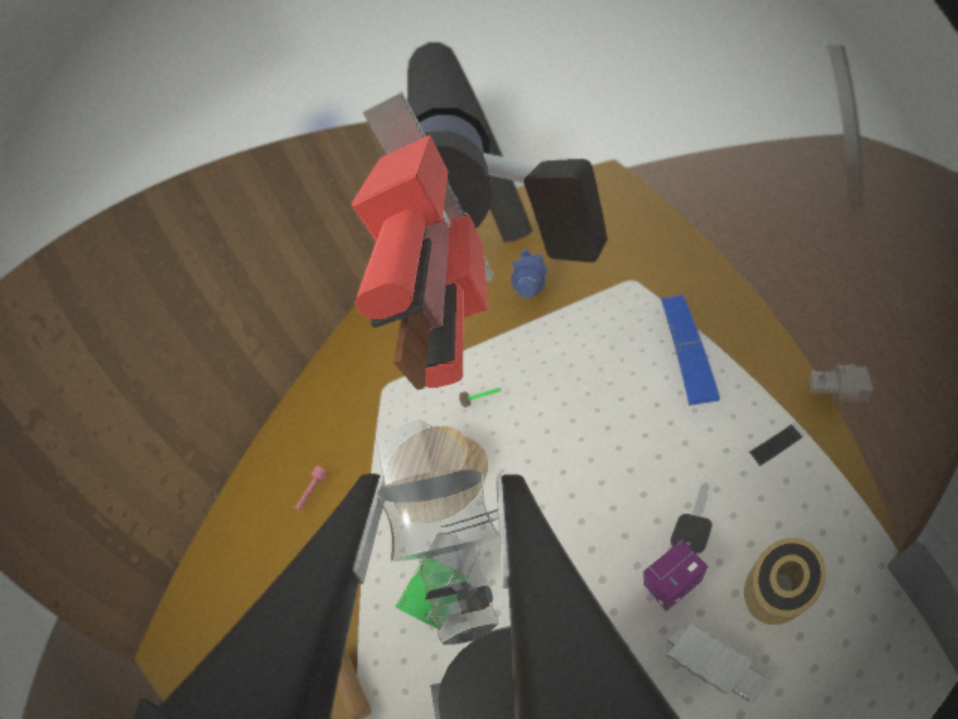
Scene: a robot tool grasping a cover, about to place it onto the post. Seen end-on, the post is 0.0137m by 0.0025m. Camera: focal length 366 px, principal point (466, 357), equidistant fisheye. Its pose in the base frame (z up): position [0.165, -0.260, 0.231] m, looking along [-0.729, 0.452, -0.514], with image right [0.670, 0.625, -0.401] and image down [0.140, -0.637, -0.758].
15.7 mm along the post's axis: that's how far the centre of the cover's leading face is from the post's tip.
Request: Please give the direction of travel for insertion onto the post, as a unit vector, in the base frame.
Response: [-0.59, 0.78, 0.23]
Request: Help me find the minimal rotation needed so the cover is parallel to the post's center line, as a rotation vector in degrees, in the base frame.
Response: [-13, -7, -10]
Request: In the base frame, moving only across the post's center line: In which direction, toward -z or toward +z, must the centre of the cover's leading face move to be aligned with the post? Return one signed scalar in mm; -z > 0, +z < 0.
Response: -9
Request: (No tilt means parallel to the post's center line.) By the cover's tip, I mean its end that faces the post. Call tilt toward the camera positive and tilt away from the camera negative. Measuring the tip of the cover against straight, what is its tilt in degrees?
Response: +6.3°
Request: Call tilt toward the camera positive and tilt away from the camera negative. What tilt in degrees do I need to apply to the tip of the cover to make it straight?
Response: -6.3°
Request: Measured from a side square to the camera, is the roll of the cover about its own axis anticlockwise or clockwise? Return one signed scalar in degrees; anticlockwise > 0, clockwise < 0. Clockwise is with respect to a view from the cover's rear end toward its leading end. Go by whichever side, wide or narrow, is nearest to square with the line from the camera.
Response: 24.9
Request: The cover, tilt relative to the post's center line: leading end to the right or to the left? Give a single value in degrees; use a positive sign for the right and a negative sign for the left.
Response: -16.1
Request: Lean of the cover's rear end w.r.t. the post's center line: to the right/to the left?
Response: right
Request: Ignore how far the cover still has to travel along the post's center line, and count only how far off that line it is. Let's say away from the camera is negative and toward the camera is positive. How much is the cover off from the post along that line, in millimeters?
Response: -7 mm
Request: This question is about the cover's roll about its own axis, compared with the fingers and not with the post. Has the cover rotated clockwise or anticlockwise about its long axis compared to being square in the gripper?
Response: anticlockwise
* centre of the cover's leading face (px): (420, 439)
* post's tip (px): (409, 376)
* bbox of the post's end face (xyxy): [393, 360, 424, 390]
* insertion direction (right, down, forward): [0.00, -0.75, 0.66]
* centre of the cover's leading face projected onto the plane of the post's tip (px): (424, 393)
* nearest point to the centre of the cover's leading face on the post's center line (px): (404, 423)
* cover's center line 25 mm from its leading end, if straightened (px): (414, 526)
